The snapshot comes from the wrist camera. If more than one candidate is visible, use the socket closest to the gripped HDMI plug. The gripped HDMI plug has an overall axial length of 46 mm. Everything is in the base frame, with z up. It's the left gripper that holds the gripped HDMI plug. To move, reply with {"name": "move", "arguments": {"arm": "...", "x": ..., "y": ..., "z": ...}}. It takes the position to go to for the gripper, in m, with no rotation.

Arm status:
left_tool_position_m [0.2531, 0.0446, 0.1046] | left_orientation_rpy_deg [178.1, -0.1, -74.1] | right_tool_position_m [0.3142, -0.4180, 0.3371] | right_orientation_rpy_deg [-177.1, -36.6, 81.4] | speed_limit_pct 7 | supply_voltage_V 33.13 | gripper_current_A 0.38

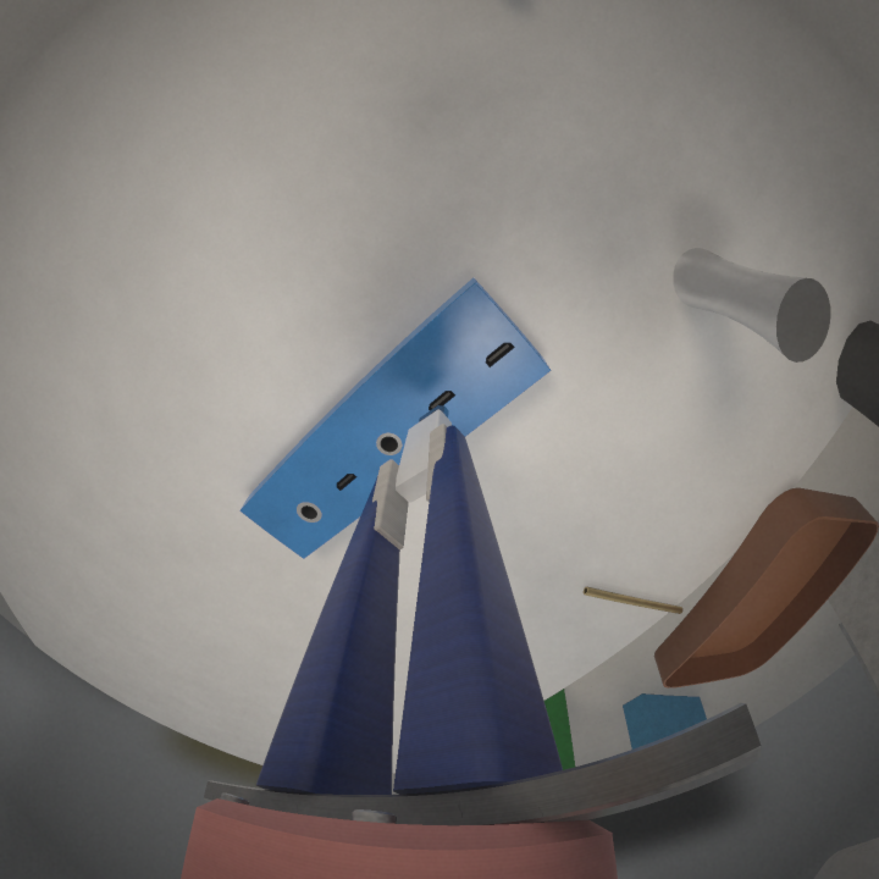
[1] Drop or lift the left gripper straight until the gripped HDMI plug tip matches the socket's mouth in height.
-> {"name": "move", "arguments": {"arm": "left", "x": 0.2531, "y": 0.0446, "z": 0.0845}}
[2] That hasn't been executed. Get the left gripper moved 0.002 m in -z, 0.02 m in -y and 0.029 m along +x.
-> {"name": "move", "arguments": {"arm": "left", "x": 0.2821, "y": 0.0246, "z": 0.1026}}
